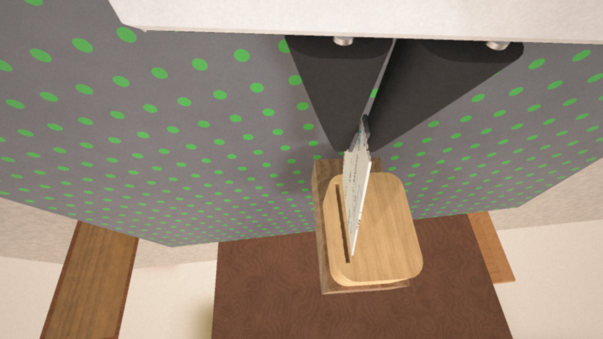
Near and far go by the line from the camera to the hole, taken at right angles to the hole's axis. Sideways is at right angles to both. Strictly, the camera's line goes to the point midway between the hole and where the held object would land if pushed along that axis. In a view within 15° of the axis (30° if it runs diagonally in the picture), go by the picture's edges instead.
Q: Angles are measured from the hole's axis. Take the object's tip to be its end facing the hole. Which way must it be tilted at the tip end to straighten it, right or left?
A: left
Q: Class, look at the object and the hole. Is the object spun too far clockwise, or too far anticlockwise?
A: clockwise
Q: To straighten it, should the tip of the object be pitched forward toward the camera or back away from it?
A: The tip should be pitched back away from the camera.
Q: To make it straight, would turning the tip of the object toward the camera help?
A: No
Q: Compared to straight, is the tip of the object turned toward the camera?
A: Yes
